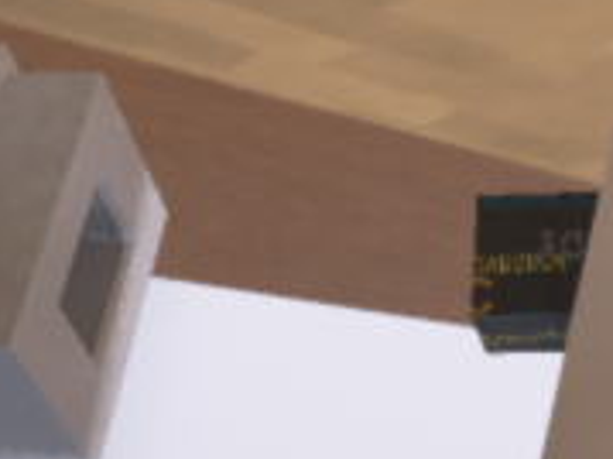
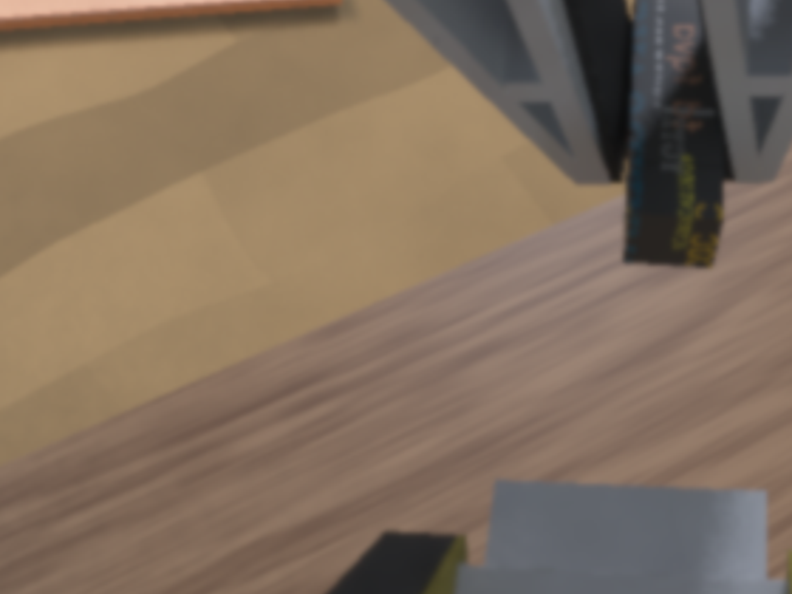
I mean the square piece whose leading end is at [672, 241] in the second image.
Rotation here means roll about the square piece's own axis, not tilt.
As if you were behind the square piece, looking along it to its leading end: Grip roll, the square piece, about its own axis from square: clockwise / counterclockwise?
Counterclockwise

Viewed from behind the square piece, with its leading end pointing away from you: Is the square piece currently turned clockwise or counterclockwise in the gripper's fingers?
Counterclockwise

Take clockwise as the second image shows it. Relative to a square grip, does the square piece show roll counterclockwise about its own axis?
No
